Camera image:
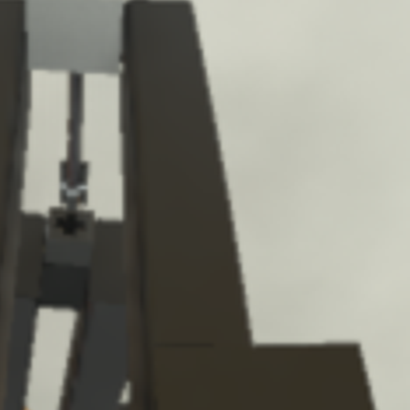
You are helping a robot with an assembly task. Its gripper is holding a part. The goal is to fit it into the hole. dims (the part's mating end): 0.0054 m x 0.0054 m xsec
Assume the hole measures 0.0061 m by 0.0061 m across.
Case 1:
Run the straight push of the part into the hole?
Not yet. Tilt the part's tail end 5 degrees right and 5 degrees to the near side, pivoting on its tip. Roll it 3 degrees counterclockwise, as seen from its tail end. Move the part 2.8 mm to the far side. Then slide it straight in.
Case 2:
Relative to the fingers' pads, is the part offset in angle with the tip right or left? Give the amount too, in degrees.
0 degrees
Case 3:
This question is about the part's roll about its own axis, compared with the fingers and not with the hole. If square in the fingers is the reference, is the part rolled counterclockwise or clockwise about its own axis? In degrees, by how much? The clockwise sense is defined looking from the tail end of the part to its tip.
Unclear from this view: somewhere between 38 degrees clockwise and 4 degrees counterclockwise. A closer look or another angle would help.
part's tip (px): (73, 201)
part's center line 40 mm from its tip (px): (77, 23)
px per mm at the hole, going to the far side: 3.6
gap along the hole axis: 9.6 mm
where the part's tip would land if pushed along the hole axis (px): (68, 234)
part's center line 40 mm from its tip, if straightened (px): (96, 36)
